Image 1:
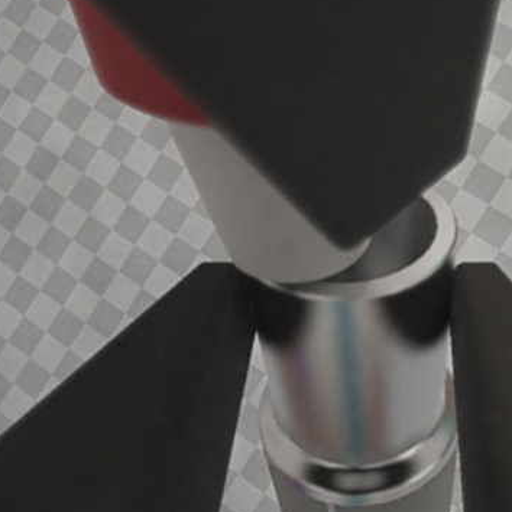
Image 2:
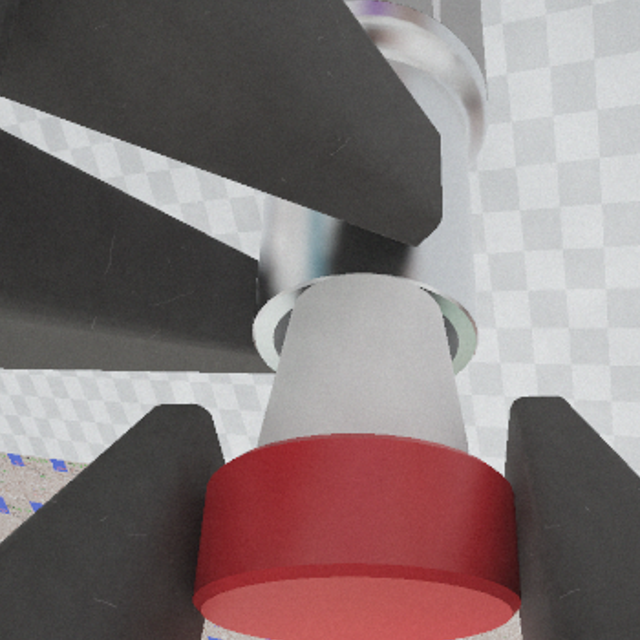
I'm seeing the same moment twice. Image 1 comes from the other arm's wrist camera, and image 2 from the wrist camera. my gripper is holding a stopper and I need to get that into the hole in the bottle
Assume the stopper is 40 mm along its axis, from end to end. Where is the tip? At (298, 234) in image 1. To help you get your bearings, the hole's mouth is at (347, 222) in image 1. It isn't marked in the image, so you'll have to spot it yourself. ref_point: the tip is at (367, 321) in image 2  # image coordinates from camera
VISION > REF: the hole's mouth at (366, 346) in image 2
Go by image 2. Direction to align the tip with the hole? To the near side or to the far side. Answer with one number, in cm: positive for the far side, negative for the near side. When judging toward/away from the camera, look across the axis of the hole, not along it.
+0.77

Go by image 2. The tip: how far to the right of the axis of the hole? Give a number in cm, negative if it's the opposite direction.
+0.01

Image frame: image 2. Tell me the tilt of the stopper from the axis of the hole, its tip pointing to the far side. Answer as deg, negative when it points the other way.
0
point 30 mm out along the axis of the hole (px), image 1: (331, 9)
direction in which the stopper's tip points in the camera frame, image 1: [0.00, 0.73, 0.69]
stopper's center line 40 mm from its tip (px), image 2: (359, 614)
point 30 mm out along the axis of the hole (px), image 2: (363, 543)
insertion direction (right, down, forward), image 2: [-0.02, -0.91, 0.42]
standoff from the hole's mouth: 0.09 cm
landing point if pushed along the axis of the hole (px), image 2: (367, 316)
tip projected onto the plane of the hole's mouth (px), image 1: (299, 239)

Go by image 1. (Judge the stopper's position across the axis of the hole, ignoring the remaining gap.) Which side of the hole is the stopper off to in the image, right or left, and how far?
Left, 7.1 mm

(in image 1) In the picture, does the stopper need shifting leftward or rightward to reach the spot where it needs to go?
It needs shifting rightward.
